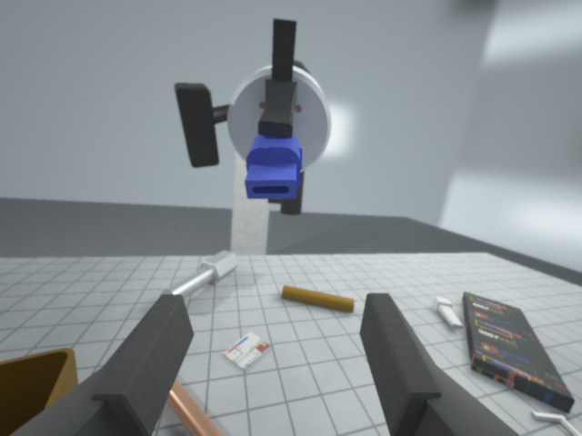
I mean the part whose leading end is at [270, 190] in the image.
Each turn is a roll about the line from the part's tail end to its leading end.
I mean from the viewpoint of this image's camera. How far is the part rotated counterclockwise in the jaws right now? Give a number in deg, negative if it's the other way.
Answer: 6
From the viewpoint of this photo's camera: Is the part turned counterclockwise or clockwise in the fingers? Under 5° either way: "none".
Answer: Counterclockwise
